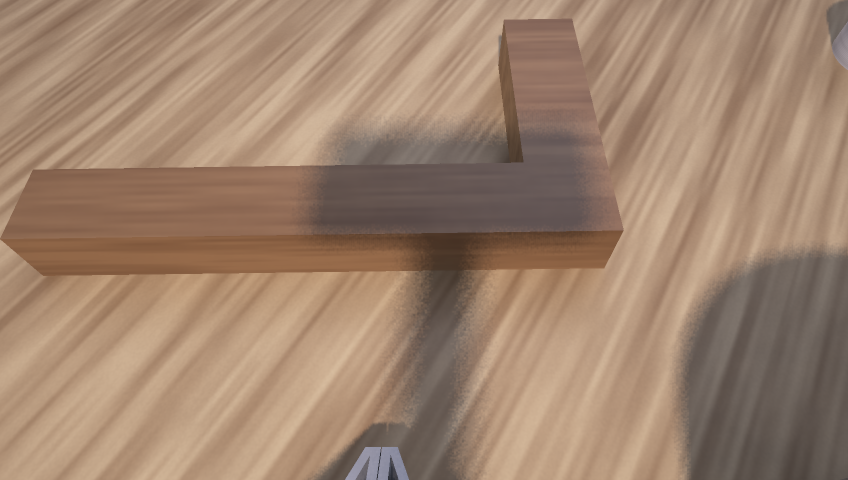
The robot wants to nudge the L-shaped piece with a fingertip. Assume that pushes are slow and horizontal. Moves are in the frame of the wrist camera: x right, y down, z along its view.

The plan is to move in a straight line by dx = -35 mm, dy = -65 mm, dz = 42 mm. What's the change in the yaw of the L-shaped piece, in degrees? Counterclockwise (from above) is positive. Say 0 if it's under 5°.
-21

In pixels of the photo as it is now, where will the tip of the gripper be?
[269, 179]

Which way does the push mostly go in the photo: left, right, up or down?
up
